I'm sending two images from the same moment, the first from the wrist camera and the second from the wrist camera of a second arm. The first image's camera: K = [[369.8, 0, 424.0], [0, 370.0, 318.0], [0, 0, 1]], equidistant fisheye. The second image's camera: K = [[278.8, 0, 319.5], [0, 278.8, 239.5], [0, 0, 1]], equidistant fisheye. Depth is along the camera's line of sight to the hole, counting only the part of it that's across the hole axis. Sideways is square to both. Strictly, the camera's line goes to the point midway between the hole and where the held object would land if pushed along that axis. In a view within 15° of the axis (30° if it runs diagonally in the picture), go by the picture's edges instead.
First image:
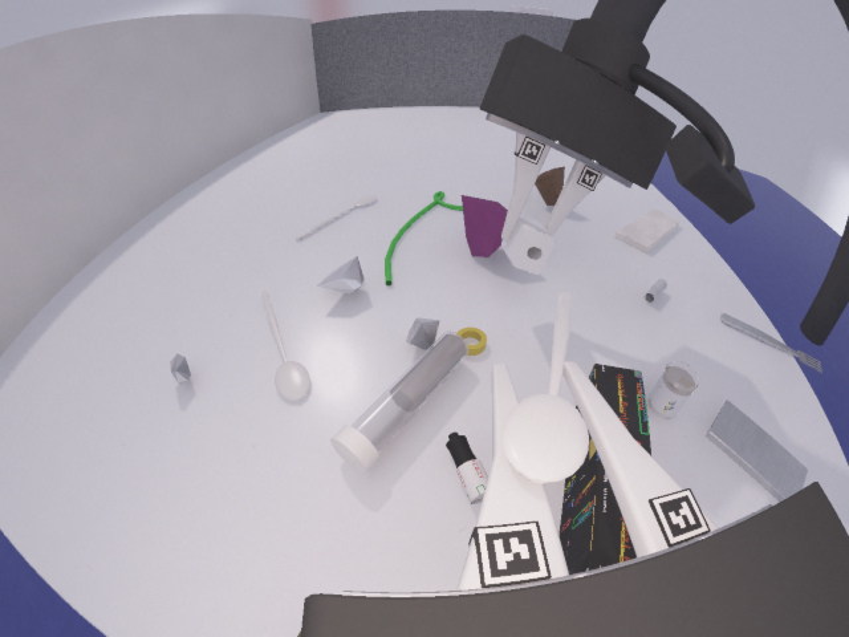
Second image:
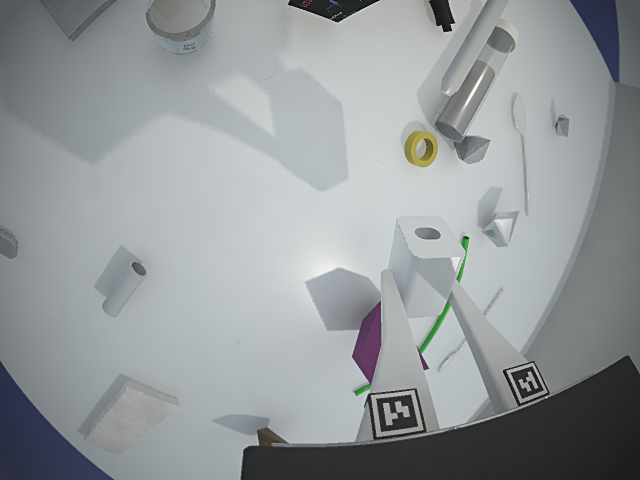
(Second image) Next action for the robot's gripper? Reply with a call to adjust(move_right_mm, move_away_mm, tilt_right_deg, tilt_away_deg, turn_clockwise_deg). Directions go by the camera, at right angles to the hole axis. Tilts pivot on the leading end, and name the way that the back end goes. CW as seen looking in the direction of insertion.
adjust(2.8, -0.6, -23, -12, 17)

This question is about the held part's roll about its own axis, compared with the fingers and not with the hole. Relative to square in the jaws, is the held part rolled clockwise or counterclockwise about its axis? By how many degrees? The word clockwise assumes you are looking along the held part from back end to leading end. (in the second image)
2° clockwise
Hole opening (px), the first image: [534, 253]
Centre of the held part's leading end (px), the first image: [565, 295]
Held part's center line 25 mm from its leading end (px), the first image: [564, 309]
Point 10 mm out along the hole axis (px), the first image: [538, 258]
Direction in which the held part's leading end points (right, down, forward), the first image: [0.38, -0.37, 0.85]
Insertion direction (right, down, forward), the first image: [-0.04, -0.54, 0.84]
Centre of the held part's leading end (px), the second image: [444, 93]
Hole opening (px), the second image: [427, 233]
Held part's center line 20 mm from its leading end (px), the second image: [469, 51]
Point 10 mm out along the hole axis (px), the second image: [432, 214]
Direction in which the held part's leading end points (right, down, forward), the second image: [-0.43, 0.74, 0.51]
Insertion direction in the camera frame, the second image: [0.01, 0.81, 0.58]
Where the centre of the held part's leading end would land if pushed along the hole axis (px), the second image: [422, 231]
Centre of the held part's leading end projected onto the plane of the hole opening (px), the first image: [536, 256]
